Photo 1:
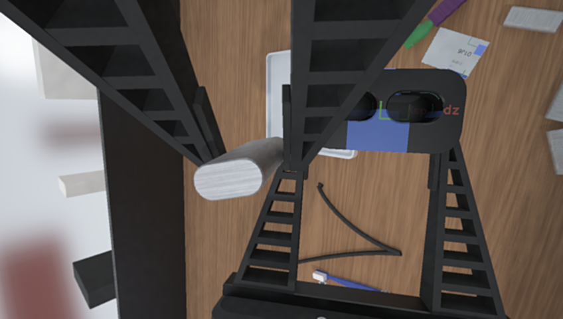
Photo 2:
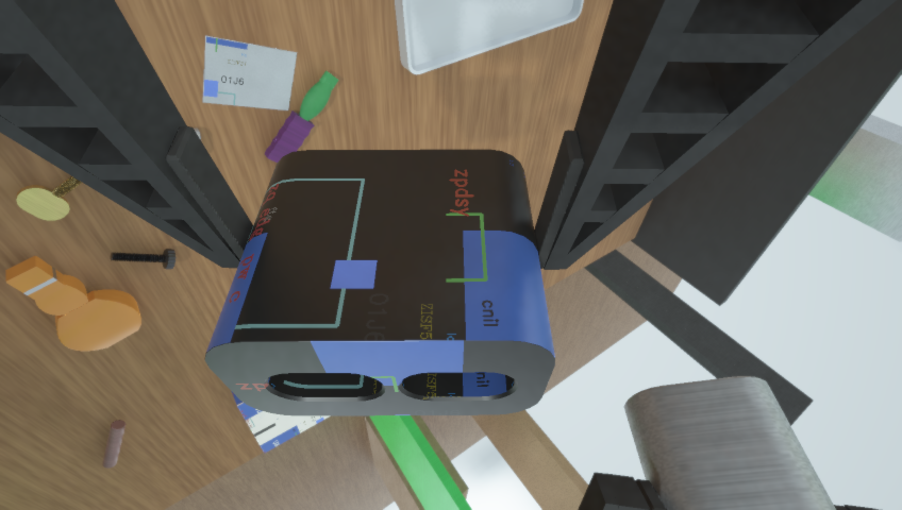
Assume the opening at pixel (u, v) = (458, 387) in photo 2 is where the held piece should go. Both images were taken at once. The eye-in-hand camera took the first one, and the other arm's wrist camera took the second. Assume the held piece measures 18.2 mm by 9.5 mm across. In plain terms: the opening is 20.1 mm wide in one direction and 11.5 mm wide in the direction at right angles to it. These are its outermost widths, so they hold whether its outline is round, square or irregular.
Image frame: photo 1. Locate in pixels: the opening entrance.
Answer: [350, 105]

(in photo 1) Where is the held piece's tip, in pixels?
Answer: [265, 150]

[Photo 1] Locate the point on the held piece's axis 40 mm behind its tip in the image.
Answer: [228, 179]

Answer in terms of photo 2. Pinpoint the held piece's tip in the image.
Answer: [692, 395]

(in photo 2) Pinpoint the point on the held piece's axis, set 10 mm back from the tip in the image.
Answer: [725, 474]

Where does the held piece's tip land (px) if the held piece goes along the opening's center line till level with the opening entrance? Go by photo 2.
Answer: [671, 337]

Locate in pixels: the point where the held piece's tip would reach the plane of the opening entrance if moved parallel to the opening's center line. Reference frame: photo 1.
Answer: [270, 148]

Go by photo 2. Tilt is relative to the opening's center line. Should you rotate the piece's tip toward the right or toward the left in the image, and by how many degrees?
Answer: Toward the right, 2°

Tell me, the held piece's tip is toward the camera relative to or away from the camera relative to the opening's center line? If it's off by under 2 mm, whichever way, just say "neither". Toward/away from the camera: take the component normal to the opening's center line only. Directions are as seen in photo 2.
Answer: Toward

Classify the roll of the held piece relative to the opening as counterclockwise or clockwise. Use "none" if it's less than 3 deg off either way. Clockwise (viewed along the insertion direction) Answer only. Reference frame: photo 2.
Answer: Counterclockwise

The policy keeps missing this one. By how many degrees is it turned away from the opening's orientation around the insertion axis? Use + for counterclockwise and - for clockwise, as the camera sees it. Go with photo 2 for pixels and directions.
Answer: 13°

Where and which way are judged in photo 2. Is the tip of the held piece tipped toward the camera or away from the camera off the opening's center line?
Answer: Away

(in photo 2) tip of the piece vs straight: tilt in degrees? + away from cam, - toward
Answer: +3°

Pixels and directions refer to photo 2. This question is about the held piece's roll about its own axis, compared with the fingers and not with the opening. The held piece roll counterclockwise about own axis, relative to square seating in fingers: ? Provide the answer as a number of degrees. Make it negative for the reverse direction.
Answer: +10

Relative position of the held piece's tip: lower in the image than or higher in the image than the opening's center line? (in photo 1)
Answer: Lower

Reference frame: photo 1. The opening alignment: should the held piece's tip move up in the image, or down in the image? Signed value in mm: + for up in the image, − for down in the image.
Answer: +17.0

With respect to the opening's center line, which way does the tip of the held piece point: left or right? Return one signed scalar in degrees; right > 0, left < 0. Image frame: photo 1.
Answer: +1

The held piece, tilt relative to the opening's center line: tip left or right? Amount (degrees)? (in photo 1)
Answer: Right, 1 deg
